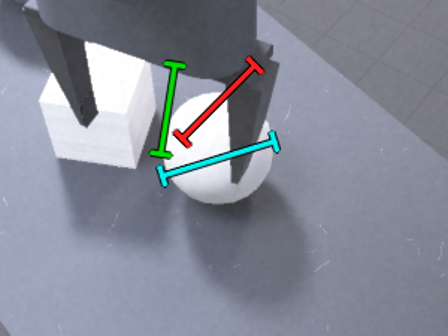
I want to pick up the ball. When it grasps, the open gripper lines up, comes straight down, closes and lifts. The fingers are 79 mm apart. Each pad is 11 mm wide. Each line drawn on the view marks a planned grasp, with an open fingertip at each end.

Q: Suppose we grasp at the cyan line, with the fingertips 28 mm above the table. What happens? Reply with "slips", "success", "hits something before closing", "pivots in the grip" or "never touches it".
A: success
